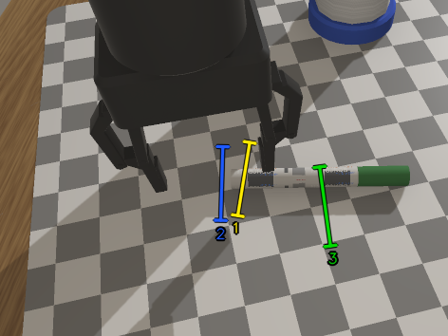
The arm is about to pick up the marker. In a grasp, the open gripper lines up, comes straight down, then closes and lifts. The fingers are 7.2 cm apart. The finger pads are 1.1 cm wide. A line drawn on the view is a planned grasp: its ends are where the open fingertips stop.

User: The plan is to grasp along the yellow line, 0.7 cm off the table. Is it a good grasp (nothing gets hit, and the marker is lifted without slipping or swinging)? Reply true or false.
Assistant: true
